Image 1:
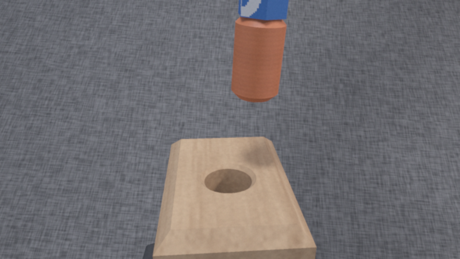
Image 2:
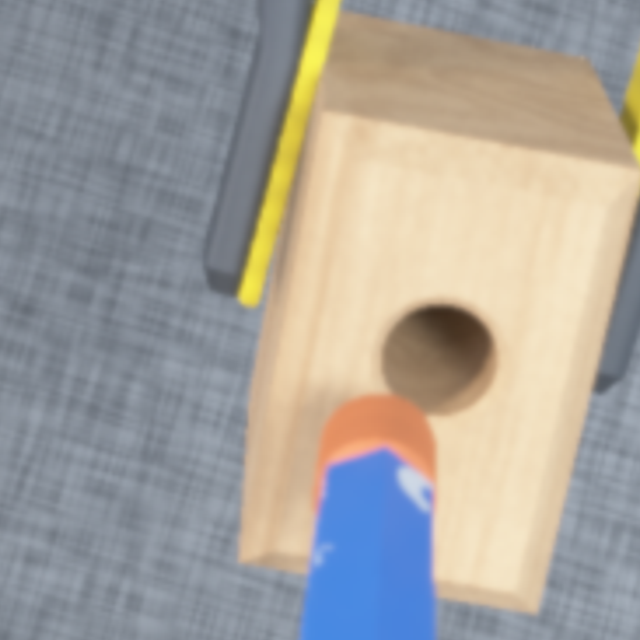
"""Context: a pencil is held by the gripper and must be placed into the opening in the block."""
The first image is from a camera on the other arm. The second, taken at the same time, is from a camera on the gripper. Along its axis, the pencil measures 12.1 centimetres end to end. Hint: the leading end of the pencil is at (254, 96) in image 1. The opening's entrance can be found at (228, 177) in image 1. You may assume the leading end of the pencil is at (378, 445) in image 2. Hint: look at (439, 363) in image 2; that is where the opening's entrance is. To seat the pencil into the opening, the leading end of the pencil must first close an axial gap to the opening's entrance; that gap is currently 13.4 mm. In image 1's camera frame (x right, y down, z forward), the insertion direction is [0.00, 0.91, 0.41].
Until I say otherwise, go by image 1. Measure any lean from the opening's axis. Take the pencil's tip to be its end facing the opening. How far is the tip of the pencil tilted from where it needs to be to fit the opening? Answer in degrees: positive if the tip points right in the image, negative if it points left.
-3.3°

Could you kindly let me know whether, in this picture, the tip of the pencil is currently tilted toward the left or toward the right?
The tip is tilted toward the left.

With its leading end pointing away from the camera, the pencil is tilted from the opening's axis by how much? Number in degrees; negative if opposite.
2.2

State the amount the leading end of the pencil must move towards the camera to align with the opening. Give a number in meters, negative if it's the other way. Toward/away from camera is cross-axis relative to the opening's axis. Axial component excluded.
0.002
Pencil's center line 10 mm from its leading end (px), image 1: (260, 30)
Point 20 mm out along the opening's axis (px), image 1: (228, 56)
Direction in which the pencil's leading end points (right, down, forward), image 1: [-0.06, 0.90, 0.44]
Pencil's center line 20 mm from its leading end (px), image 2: (371, 548)
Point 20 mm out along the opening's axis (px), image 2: (455, 466)
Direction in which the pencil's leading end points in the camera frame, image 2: [0.04, -0.37, 0.93]
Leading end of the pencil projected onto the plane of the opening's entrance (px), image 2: (373, 378)
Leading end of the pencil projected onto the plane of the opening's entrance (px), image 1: (251, 170)

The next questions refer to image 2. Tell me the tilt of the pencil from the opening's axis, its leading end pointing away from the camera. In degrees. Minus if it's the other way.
3.3

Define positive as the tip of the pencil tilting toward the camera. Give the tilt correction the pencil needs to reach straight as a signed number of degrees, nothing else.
3.3
